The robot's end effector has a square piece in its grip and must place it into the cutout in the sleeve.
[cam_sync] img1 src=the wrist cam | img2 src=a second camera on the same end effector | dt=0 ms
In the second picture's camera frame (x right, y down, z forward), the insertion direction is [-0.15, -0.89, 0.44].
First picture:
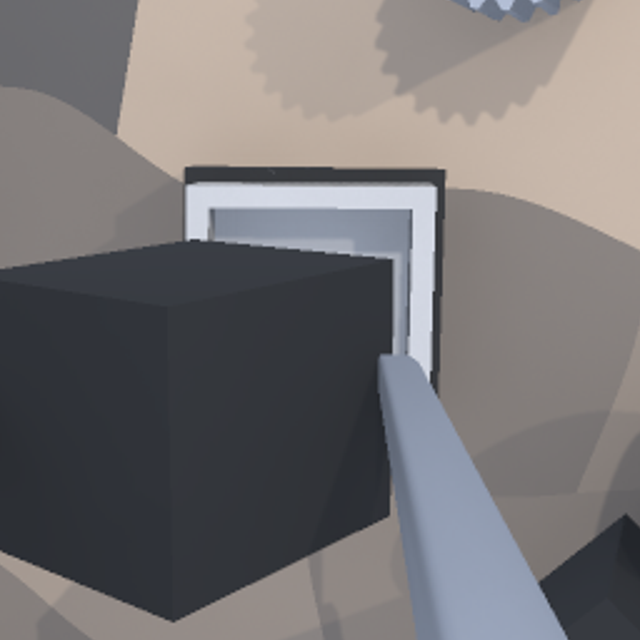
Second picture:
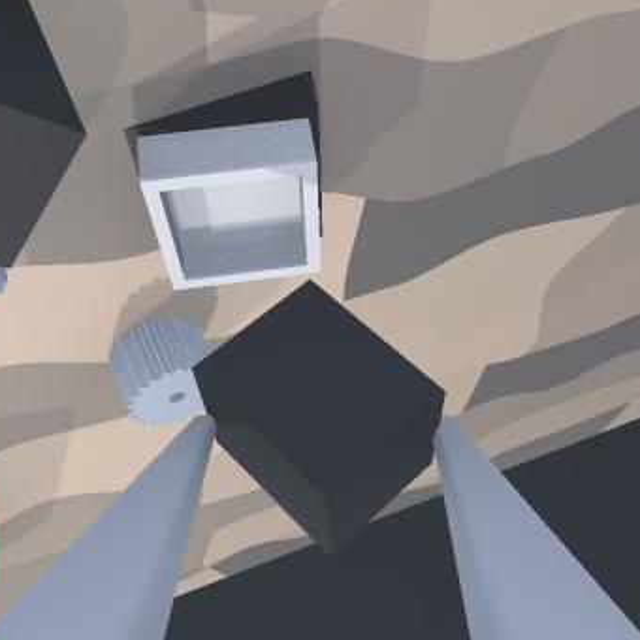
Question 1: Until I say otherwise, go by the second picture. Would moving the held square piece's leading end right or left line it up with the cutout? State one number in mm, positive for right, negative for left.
-1.2
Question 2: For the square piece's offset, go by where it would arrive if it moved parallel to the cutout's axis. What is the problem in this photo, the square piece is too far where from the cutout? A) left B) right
B
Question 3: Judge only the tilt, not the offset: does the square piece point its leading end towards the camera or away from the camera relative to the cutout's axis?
away
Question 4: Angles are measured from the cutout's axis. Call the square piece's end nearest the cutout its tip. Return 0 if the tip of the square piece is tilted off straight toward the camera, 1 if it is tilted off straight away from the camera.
1
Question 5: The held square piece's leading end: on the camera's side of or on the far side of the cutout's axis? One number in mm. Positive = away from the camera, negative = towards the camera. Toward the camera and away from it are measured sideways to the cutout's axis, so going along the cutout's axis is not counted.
-2.3
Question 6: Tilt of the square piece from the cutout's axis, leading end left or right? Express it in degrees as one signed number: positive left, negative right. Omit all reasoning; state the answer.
35
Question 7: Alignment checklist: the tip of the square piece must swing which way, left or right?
right
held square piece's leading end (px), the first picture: (287, 370)
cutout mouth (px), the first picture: (307, 308)
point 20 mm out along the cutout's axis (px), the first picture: (303, 326)
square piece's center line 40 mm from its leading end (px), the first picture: (76, 432)
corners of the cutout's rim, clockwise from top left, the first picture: (208, 207), (413, 209), (407, 409), (207, 402)
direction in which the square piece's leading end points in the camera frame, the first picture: [0.69, -0.14, 0.71]
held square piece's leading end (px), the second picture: (260, 364)
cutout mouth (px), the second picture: (239, 231)
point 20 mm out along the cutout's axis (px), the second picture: (246, 291)
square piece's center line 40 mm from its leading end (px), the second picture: (377, 472)
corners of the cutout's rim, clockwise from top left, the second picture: (158, 191), (302, 174), (307, 265), (184, 280)
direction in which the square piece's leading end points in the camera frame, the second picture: [-0.69, -0.63, 0.35]
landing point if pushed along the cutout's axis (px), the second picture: (243, 225)
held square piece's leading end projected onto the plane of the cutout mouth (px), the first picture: (300, 320)
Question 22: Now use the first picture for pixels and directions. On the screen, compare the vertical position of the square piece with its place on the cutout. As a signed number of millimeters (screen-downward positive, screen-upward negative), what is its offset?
+2.3 mm
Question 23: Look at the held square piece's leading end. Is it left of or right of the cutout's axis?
left
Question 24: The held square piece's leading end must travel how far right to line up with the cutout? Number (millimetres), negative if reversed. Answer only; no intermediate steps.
1.3
